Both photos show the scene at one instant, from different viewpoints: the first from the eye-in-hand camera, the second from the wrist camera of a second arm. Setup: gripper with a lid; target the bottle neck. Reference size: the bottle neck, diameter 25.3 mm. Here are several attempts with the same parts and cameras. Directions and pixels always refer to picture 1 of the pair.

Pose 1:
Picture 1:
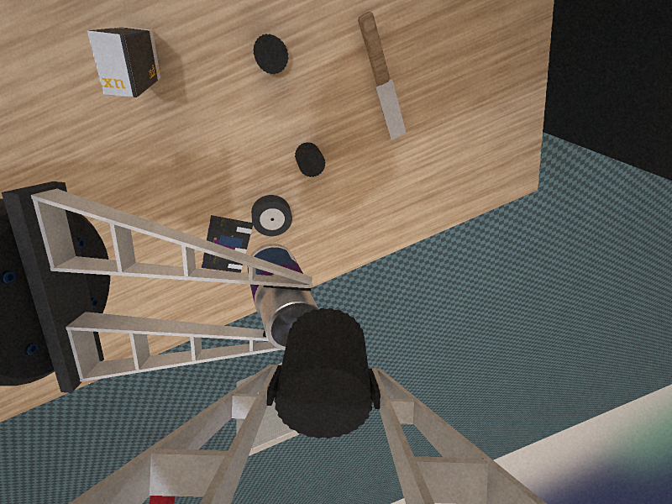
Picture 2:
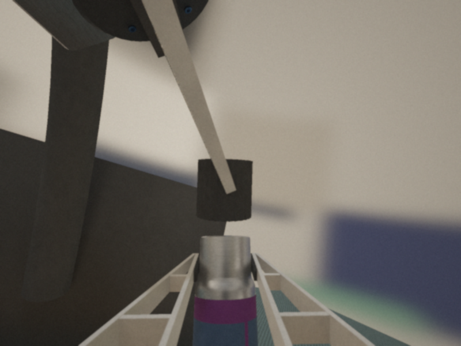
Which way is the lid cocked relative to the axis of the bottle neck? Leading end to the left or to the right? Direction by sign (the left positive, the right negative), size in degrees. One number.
-18.6
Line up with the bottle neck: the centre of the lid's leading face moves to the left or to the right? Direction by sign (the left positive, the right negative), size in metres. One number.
0.010
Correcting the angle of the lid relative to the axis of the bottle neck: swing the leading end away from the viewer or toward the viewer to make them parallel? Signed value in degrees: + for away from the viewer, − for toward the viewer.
-6.2
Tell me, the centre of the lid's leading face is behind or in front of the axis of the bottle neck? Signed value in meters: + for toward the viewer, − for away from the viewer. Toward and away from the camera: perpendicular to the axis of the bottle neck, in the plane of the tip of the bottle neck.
-0.003
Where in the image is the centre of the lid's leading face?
[326, 340]
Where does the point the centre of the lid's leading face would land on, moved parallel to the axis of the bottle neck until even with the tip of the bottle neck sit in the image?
[317, 323]
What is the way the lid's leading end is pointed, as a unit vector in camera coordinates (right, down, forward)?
[0.00, -0.40, 0.91]

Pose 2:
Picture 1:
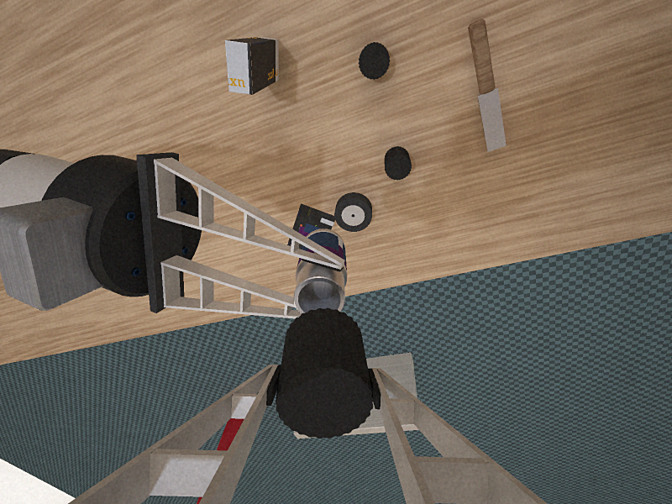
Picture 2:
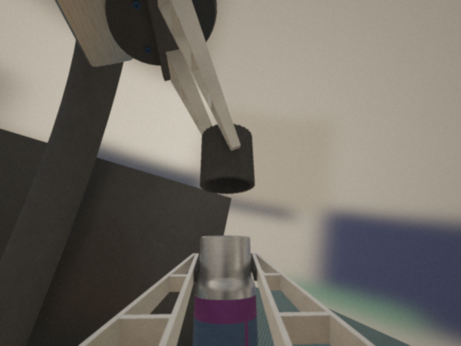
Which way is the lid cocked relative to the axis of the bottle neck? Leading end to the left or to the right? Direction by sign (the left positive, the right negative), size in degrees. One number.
2.6
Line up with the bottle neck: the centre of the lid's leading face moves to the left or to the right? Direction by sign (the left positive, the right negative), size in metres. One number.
0.003
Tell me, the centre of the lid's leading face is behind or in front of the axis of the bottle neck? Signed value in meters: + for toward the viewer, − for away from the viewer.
-0.001
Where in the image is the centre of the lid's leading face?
[323, 340]
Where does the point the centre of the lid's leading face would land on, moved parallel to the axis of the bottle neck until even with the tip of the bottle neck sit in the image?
[325, 303]
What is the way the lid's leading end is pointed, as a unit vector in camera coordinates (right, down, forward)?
[-0.05, -0.40, 0.91]

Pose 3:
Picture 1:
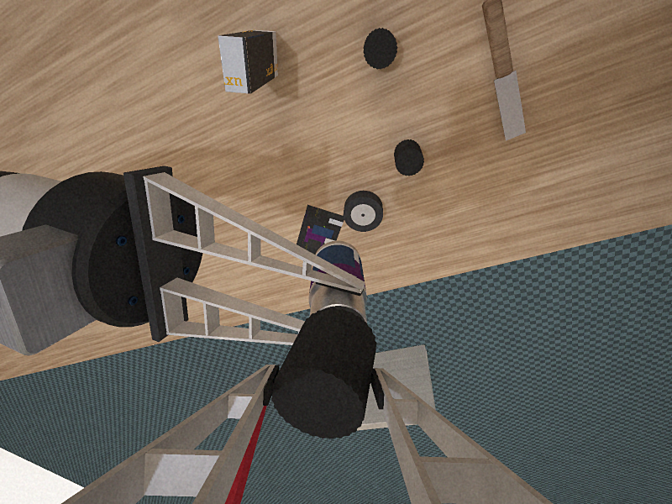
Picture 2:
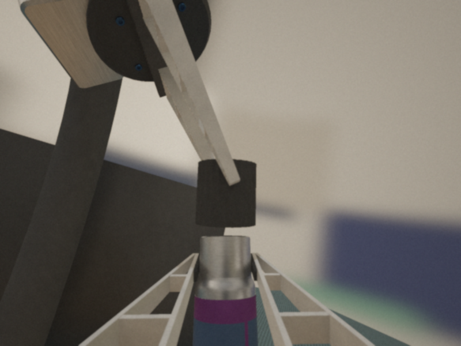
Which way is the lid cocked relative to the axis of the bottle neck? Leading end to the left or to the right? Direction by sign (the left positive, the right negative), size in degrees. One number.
-13.1
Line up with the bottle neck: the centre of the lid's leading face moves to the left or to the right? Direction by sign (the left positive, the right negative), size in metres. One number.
0.000
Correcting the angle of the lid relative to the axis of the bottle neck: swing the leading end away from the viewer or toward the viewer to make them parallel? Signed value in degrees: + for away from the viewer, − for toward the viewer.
0.4
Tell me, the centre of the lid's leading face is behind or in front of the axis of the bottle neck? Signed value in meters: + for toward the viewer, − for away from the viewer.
0.000
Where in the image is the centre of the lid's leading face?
[338, 340]
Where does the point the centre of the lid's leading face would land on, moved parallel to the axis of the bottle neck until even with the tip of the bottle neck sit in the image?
[338, 329]
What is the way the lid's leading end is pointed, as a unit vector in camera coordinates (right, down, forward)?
[0.23, -0.42, 0.88]
